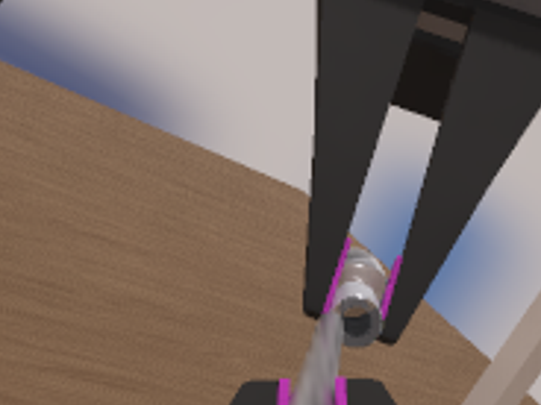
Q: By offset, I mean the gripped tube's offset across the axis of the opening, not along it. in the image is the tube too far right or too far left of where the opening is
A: too far left

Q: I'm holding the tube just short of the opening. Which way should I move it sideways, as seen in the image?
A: Right.

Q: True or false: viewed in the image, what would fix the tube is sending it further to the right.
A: True

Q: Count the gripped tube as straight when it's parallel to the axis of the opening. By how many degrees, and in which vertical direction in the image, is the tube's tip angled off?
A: 2° down

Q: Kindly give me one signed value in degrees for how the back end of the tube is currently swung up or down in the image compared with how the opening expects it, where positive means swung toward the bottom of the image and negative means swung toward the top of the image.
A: -2°

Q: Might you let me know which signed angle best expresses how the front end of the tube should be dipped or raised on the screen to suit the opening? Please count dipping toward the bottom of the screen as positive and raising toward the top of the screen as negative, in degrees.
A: -2°
